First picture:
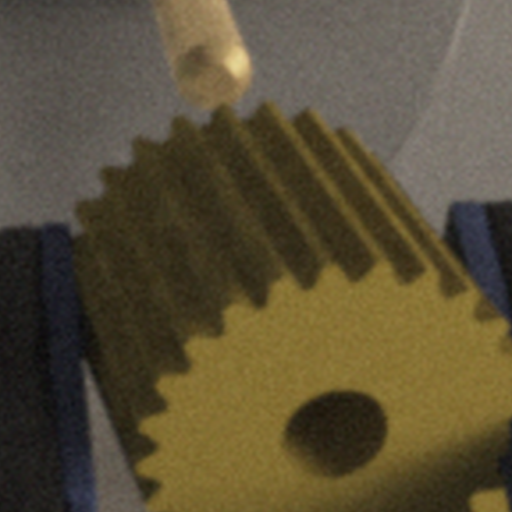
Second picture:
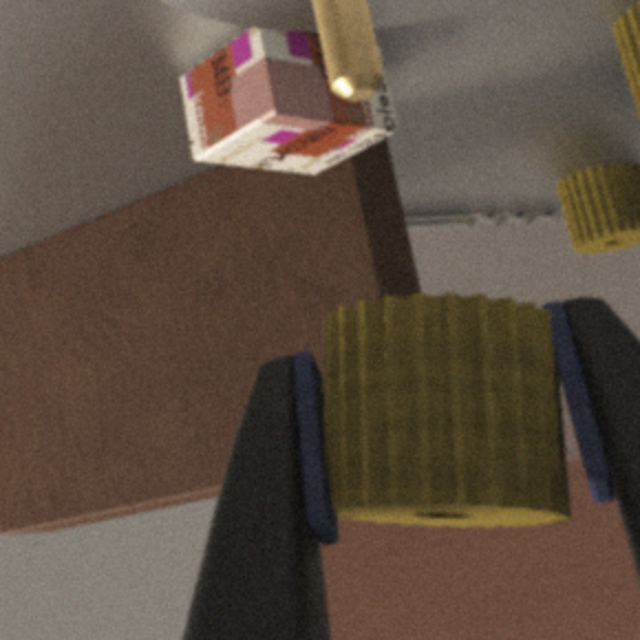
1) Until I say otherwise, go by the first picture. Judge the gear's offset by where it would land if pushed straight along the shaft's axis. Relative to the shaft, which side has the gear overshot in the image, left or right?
Left
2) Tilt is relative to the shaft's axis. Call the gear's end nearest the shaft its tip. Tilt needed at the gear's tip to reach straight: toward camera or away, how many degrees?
Away, 7°
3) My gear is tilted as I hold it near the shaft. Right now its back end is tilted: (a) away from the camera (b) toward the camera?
a
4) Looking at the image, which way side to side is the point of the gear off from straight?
Left
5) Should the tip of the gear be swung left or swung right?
It should be swung right.
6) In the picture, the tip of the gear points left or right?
left
